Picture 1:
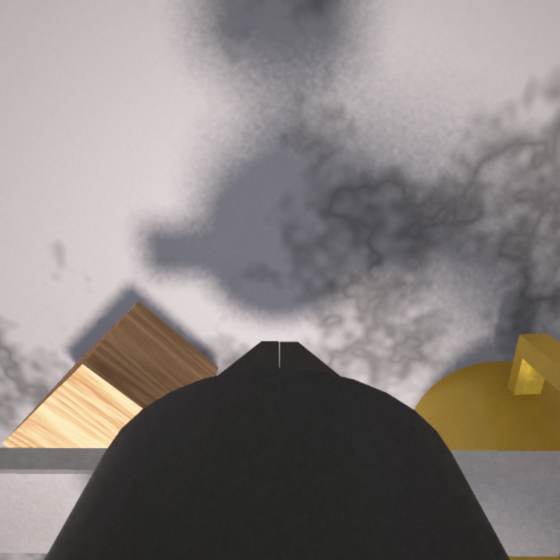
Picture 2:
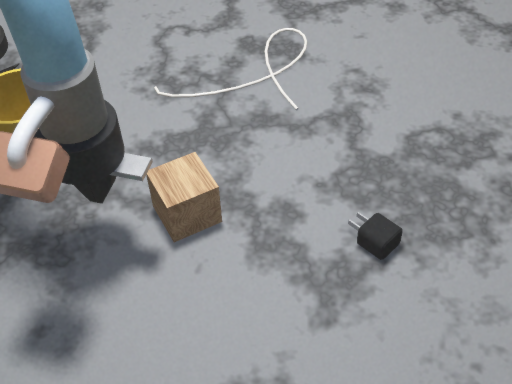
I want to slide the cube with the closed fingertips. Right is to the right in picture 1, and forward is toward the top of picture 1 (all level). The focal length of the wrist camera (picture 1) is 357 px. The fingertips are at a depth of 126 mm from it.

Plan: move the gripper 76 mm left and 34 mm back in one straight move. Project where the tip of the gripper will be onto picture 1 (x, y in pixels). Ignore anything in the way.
[84, 424]

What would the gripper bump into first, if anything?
The cube
